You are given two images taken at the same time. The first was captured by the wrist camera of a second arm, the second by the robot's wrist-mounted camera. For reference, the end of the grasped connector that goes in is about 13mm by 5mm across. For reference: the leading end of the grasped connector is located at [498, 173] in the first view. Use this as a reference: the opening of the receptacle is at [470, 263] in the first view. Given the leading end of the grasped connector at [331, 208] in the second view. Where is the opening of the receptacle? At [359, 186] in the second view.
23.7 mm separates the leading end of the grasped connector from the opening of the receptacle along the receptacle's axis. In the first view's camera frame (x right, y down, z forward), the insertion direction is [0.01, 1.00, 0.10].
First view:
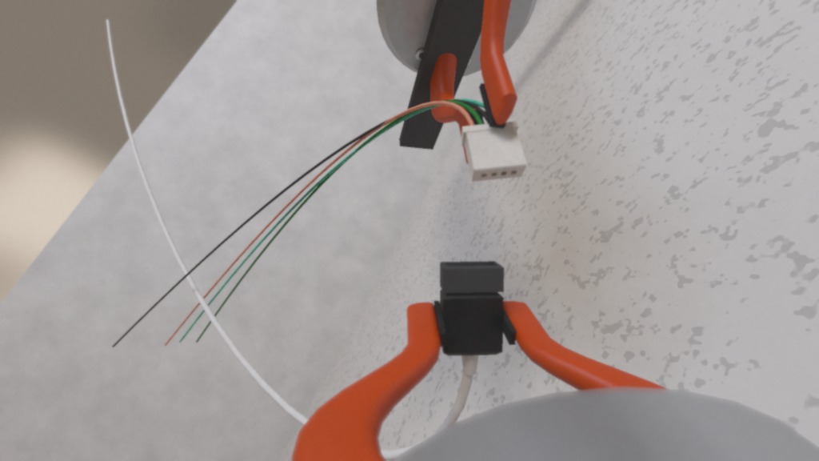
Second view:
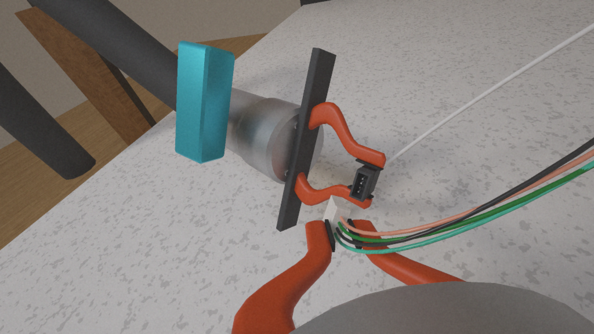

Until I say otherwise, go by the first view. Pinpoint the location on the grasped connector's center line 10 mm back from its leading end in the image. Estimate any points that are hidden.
[491, 143]
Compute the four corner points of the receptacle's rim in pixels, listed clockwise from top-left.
[444, 262], [492, 261], [498, 265], [447, 266]
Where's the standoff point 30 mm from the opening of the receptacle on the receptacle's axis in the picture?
[471, 150]
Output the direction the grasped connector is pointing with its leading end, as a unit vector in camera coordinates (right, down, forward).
[0.08, 0.88, -0.47]
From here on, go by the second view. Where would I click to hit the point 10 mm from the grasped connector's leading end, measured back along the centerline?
[335, 219]
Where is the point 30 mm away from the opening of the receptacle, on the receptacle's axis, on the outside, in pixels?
[337, 204]
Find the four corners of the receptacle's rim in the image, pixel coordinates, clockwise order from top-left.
[358, 172], [368, 176], [360, 199], [351, 195]
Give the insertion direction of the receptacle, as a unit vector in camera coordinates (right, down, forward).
[0.53, -0.18, 0.83]
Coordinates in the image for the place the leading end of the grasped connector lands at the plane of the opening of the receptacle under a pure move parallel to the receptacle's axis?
[349, 194]
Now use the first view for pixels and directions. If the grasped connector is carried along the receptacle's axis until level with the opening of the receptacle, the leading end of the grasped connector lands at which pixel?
[497, 266]
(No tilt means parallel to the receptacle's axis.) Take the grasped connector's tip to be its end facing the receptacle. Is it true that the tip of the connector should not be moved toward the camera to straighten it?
Yes
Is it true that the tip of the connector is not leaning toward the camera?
No
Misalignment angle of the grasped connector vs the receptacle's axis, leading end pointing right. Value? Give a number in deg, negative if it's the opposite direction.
11
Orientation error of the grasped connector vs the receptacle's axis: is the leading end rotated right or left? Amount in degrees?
right, 11 degrees
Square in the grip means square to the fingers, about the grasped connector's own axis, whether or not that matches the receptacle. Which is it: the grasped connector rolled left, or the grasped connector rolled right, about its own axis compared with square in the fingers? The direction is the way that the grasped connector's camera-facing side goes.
left
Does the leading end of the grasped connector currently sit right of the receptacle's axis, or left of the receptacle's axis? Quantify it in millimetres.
right, 6.9 mm
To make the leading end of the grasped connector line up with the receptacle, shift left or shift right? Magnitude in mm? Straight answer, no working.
left, 6.9 mm
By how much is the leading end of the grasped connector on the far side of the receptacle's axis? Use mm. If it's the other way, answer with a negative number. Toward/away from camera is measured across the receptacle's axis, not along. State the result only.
-2.0
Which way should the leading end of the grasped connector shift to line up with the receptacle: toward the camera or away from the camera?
away
